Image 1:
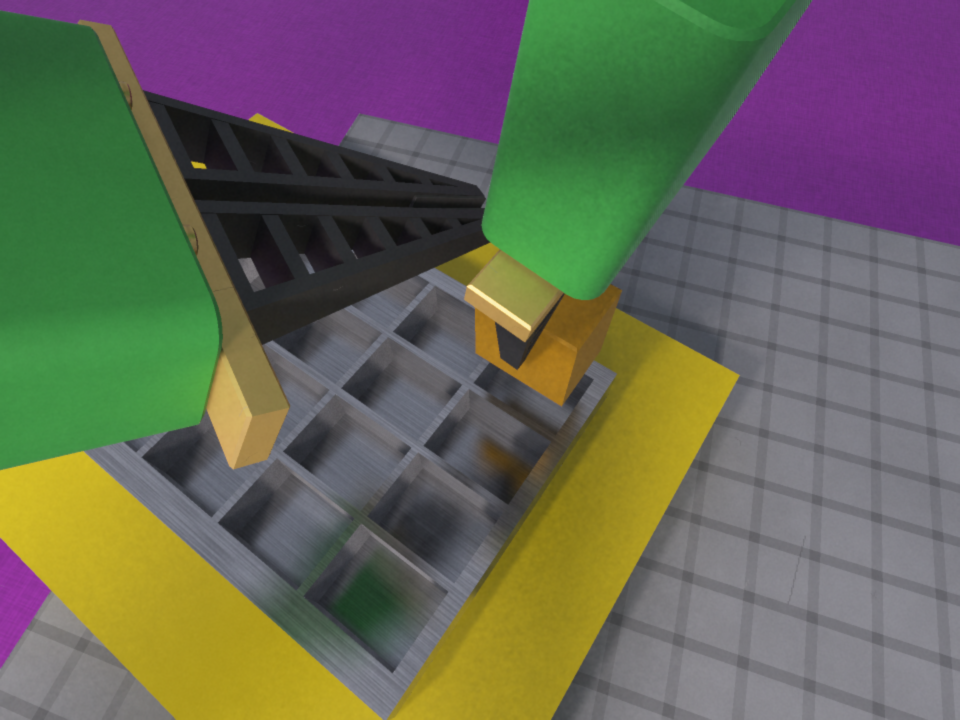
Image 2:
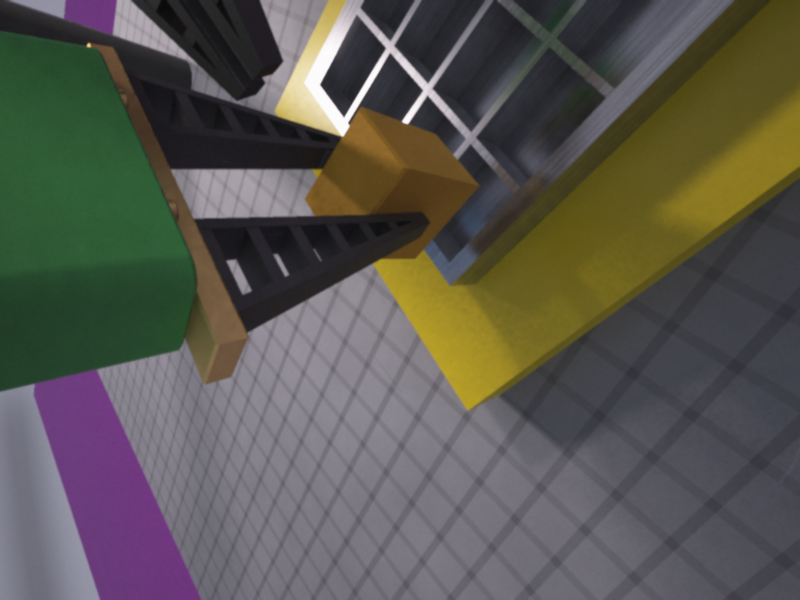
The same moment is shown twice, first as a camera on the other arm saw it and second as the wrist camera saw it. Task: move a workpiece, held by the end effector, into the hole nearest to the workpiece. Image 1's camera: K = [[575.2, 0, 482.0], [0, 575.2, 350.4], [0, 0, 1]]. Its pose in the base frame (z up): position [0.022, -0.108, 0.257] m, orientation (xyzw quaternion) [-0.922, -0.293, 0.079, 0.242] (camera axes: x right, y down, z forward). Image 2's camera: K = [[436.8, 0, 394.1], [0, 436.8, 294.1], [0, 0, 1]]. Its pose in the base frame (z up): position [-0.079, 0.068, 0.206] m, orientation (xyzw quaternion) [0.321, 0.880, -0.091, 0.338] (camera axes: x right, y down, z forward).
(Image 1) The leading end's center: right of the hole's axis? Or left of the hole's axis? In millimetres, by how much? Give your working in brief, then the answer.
Leading end at (537, 353), hole at (533, 381)
Gap along the axis ≈ 22.6 mm
Pushed straight in, it lands at (533, 381)
Its miss has a component of 0.3 px left
Scale that way ≈ 2.53 px/mm
Offset = 0.3 / 2.53 = 0.1 mm
Answer: Left, 0.1 mm
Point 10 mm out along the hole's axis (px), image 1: (535, 369)
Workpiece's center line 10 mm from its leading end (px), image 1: (540, 339)
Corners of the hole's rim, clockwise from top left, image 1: (513, 332), (594, 379), (555, 435), (473, 383)
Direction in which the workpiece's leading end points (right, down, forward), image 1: [0.00, 0.49, 0.87]
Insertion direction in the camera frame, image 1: [0.00, 0.49, 0.87]
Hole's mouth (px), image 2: (459, 204)
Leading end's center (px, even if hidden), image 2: (426, 198)
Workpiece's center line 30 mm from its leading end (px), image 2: (370, 188)
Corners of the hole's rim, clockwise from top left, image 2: (470, 143), (514, 194), (449, 262), (413, 213)
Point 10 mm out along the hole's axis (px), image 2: (445, 202)
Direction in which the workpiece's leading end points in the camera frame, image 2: [0.65, -0.06, 0.75]
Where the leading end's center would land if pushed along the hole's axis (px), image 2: (459, 204)
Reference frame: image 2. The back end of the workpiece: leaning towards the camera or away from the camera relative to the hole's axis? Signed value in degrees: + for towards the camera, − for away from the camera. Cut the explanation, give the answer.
0
